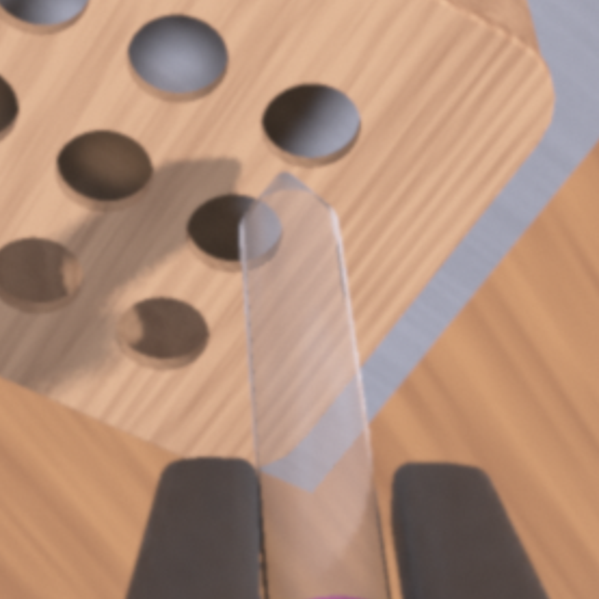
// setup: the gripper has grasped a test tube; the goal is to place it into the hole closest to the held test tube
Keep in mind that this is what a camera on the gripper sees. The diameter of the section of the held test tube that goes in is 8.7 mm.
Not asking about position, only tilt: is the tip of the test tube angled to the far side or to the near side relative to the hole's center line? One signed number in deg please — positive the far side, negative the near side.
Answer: 0

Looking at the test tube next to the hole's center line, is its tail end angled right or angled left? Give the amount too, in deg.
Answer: right, 2°

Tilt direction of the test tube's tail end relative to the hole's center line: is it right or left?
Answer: right

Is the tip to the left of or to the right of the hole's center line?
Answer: left

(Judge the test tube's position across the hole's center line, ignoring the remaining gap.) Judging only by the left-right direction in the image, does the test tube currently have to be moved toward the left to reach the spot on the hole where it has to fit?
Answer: No
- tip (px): (284, 182)
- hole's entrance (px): (310, 126)
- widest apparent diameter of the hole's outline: 100 px
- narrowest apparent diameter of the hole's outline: 85 px
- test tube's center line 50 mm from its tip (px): (325, 587)
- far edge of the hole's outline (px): (312, 168)
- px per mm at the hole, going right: 10.7
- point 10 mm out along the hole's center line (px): (313, 185)
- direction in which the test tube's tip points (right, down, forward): [-0.04, -0.53, 0.84]
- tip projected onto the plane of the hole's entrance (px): (283, 131)
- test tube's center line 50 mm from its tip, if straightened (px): (296, 590)
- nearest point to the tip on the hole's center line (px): (313, 176)
